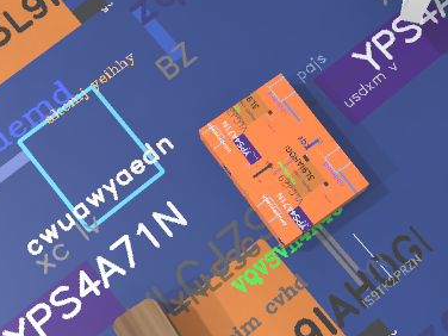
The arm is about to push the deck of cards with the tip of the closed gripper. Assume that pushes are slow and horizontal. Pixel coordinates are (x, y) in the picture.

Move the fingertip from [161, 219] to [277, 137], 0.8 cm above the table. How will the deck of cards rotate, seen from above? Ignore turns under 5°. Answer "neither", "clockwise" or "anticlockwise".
clockwise
